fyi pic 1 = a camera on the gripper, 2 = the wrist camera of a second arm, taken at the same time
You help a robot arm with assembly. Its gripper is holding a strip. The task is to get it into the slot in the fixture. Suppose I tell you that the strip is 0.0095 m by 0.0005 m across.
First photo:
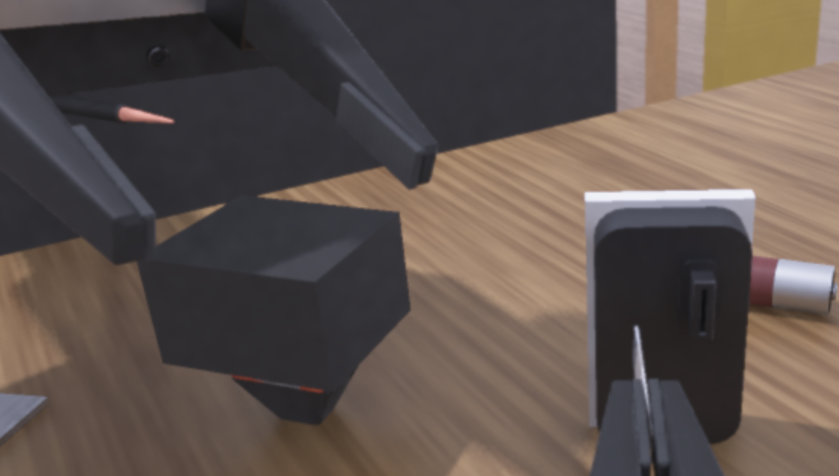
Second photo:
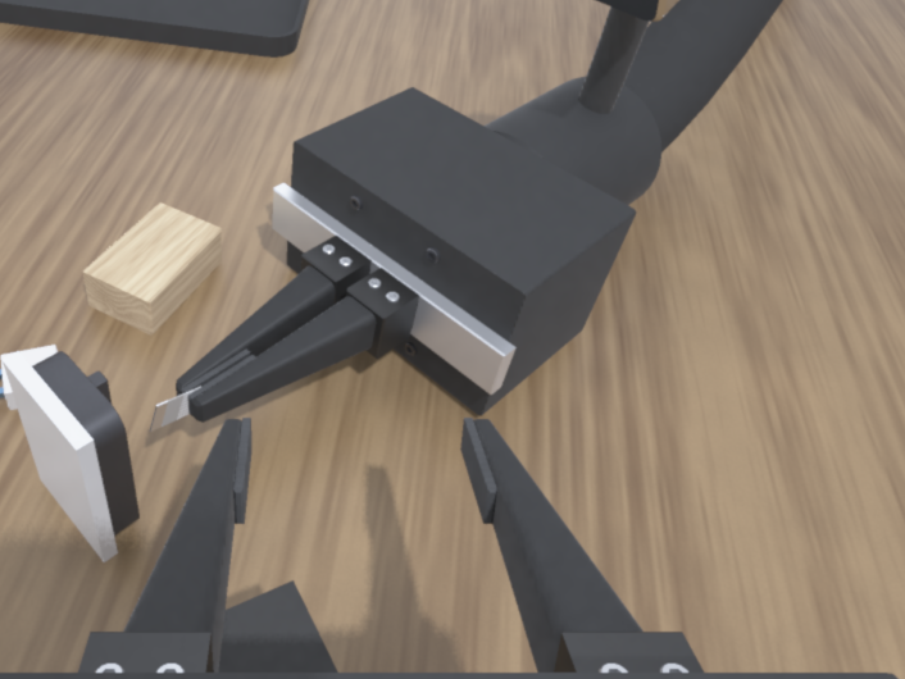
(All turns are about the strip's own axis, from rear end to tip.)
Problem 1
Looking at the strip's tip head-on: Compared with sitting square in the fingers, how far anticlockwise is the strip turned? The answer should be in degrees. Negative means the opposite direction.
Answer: 1

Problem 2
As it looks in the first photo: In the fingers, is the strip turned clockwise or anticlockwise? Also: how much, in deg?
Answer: 1 deg clockwise
